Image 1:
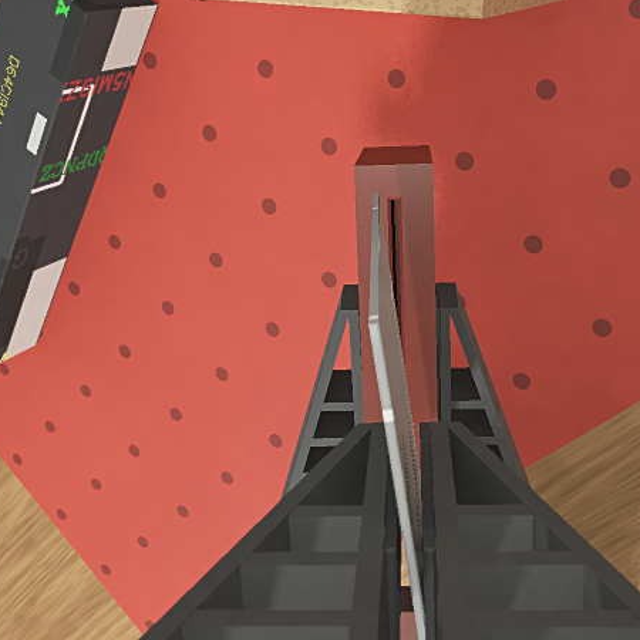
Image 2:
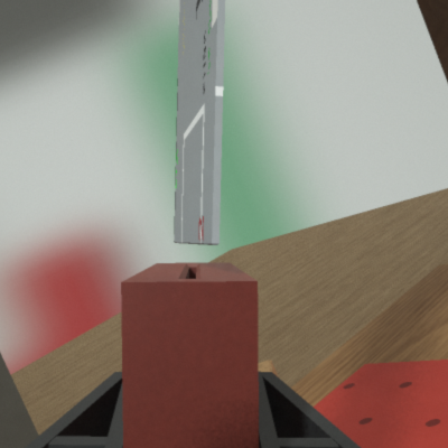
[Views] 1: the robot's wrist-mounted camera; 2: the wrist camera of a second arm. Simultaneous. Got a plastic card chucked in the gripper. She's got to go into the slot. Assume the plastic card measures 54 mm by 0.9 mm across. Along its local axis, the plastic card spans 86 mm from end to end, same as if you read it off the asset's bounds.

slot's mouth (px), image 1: [398, 341]
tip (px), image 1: [397, 334]
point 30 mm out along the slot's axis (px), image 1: [396, 396]
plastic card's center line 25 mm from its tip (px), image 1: [400, 379]
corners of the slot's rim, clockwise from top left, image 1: [390, 205], [398, 205], [405, 467], [398, 467]
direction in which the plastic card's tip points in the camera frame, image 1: [0.03, -0.25, 0.97]
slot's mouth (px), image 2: [191, 269]
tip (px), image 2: [191, 243]
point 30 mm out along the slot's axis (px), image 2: [189, 72]
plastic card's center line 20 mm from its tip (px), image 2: [194, 115]
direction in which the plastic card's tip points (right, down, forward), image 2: [-0.02, 1.00, 0.04]
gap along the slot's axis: 3.9 mm
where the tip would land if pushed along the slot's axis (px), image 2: [191, 268]
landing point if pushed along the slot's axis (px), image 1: [397, 328]
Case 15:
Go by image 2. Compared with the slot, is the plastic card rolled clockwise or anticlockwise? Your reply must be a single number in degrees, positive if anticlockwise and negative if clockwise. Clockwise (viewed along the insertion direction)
7
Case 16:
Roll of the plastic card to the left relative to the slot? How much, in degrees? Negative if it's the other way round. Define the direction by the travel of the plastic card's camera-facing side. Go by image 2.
-7
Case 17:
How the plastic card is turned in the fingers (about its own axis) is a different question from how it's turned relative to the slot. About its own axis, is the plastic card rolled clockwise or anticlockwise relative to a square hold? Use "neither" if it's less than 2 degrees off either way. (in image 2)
anticlockwise
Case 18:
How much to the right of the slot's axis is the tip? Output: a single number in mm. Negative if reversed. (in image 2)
-0.1
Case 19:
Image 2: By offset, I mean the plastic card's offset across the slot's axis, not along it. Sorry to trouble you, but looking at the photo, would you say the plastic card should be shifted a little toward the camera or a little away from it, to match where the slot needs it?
toward
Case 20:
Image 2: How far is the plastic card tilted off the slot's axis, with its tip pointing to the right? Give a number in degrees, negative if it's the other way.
-2
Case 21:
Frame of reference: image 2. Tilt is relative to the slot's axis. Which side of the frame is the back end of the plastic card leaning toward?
Right
